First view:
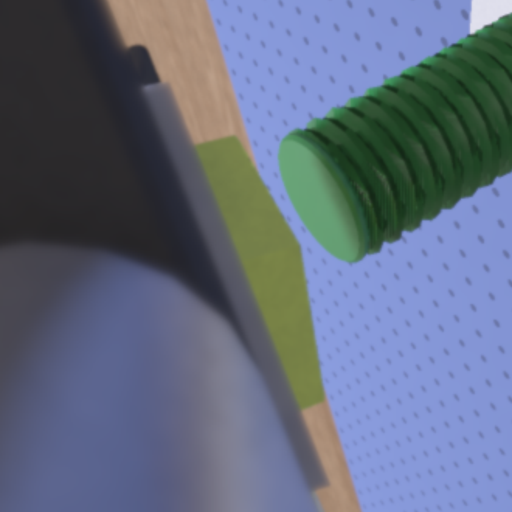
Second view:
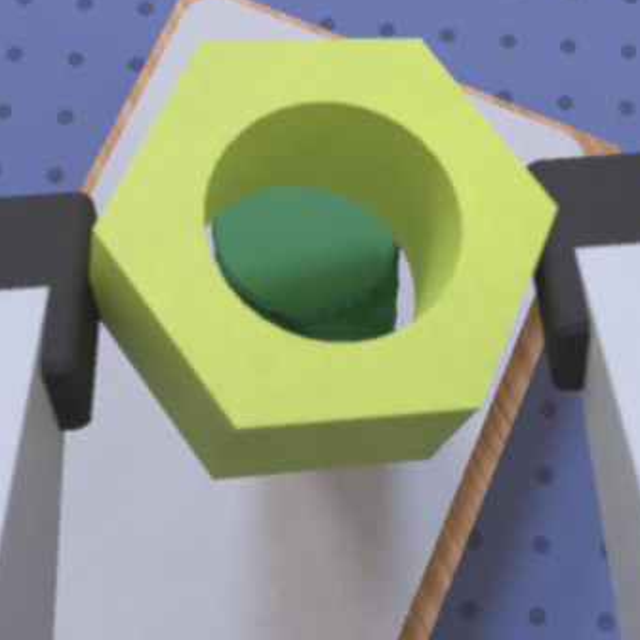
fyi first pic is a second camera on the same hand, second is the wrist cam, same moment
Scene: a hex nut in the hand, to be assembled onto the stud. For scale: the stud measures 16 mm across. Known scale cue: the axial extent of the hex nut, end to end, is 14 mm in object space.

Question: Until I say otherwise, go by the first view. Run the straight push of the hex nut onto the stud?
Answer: Not yet. Tilt the hex nut's tail end 14° down in the image, pivoting on its leading end. Shift the hex nut 4.2 mm up in the image and 7.5 mm away from the camera. Then push it straight on.

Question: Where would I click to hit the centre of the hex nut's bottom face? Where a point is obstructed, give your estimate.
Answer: (262, 281)

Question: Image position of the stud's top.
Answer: (317, 201)

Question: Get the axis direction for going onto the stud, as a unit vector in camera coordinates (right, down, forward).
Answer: [0.84, -0.47, 0.27]

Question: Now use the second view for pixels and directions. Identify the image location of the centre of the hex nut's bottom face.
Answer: (301, 291)

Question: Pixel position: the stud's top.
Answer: (306, 220)

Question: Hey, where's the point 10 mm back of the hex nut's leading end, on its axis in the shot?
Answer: (325, 239)

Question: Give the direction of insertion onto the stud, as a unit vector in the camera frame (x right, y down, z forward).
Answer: [-0.03, 0.31, 0.95]

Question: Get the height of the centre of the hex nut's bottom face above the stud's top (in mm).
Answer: 11.8 mm

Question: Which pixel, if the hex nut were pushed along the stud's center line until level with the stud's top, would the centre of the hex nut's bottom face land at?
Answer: (308, 324)

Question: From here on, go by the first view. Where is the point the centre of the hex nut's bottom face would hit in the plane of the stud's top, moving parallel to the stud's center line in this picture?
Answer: (361, 223)

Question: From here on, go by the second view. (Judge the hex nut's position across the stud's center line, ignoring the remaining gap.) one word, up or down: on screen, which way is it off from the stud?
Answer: down

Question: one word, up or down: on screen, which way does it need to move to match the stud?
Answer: up
